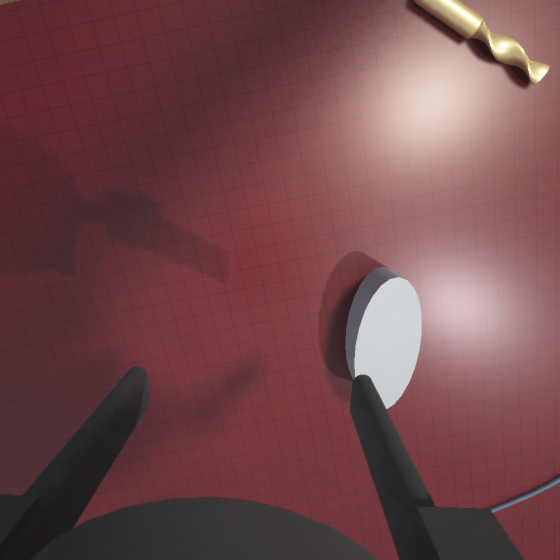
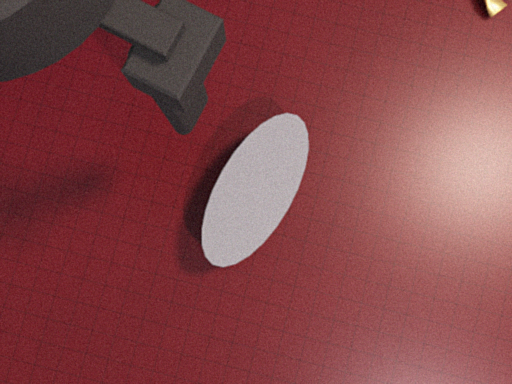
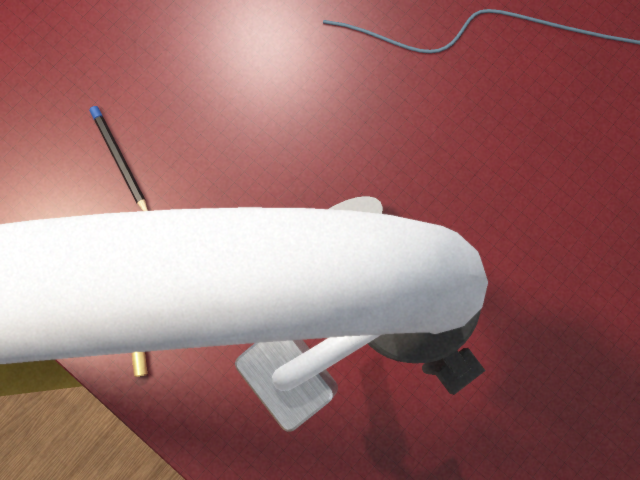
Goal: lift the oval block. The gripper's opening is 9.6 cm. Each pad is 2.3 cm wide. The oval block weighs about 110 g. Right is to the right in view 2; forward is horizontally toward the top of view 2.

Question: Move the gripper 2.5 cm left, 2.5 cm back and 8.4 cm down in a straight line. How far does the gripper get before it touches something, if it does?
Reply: All the way
